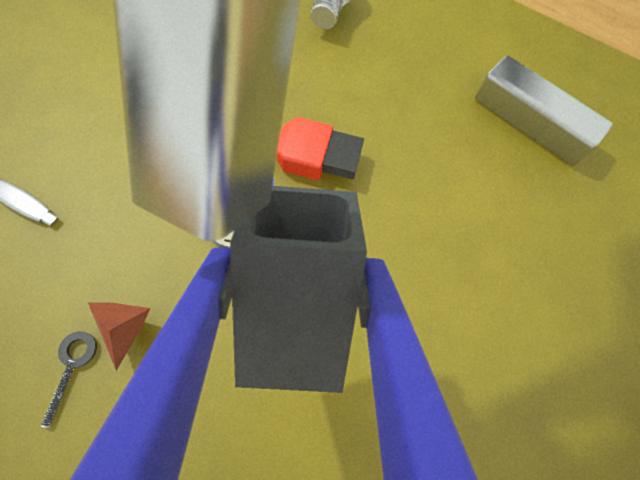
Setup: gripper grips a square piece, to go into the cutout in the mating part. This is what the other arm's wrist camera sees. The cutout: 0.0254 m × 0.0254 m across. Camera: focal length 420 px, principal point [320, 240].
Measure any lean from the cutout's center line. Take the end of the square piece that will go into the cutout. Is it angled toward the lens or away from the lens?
Away from the lens

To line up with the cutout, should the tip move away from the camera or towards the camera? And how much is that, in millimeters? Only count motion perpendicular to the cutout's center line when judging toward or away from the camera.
13 mm away

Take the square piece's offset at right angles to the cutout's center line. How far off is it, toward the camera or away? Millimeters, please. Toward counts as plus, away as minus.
+13 mm

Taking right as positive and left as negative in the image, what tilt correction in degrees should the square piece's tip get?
6°

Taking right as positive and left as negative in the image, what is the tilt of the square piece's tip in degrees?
-6°

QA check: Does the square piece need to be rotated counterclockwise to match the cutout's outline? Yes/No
Yes

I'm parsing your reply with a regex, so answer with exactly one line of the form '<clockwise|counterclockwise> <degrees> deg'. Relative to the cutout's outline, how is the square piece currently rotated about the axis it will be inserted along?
clockwise 27 deg
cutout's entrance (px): [301, 213]
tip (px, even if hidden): [204, 201]
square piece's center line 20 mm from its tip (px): [207, 111]
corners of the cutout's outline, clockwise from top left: [258, 188], [347, 195], [353, 243], [244, 236]
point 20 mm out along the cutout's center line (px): [306, 138]
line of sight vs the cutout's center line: 61 deg
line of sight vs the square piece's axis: 55 deg
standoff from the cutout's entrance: 10 mm
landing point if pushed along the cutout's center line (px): [207, 239]
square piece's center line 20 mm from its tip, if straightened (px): [198, 106]
